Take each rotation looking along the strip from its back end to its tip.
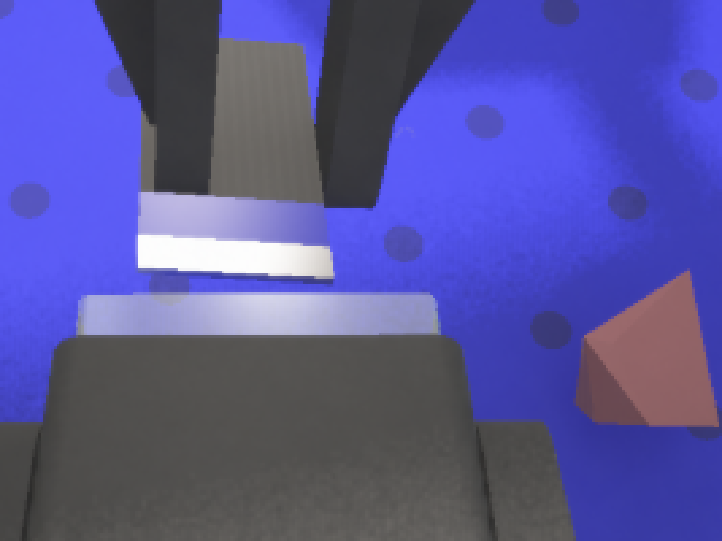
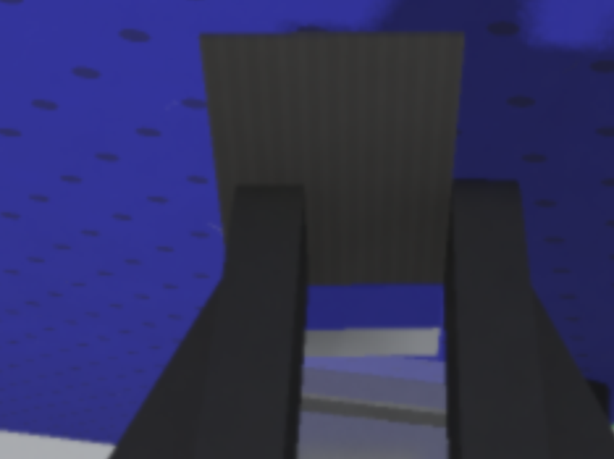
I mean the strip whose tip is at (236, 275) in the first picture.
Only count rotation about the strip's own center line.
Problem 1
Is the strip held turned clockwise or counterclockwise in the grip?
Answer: counterclockwise
